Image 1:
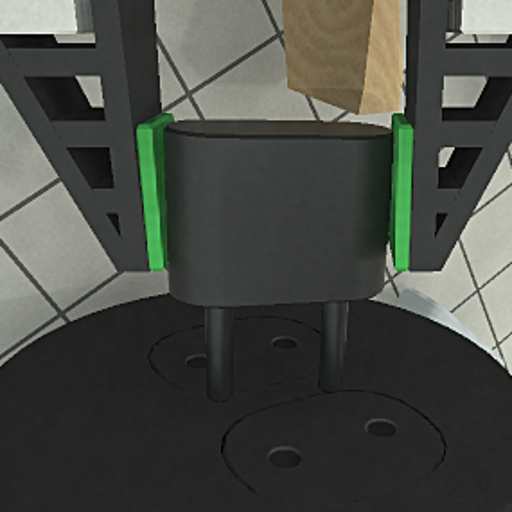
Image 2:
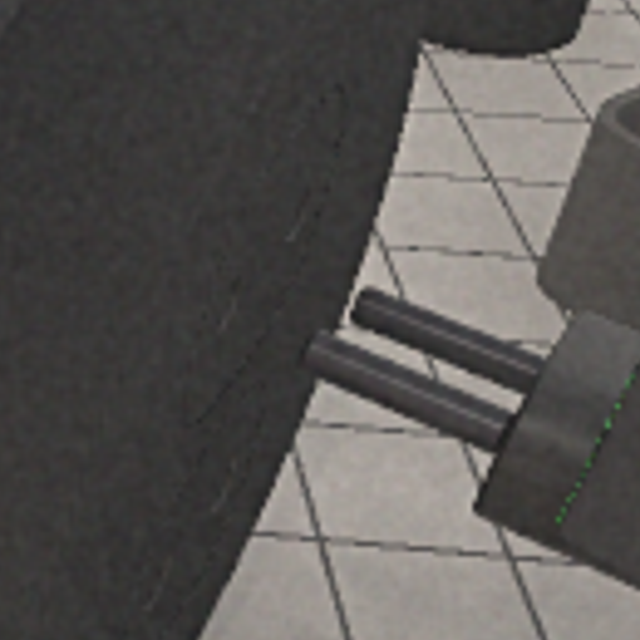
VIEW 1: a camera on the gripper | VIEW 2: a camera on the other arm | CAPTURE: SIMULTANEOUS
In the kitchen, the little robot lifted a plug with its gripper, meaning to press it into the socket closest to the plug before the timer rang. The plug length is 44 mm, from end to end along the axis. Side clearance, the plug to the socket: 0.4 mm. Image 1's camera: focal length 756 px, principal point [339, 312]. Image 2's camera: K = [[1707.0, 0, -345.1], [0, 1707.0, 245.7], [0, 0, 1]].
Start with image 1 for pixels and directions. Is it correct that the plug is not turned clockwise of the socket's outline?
No

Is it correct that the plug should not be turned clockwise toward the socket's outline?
Yes

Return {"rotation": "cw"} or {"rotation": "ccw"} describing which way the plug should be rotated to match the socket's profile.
{"rotation": "ccw"}

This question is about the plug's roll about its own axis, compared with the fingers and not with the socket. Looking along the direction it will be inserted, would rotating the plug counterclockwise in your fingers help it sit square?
No

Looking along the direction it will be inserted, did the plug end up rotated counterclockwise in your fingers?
Yes

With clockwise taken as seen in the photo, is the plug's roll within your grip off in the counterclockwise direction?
Yes

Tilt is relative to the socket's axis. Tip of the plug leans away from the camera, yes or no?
No

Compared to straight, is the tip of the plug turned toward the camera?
Yes

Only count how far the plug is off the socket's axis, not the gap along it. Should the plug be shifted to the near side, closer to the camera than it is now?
Yes

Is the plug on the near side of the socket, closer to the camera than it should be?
No

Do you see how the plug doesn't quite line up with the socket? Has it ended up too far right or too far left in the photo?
It's ended up too far left.

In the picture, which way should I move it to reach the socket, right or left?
right

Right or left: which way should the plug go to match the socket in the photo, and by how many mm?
Right, 10.2 mm
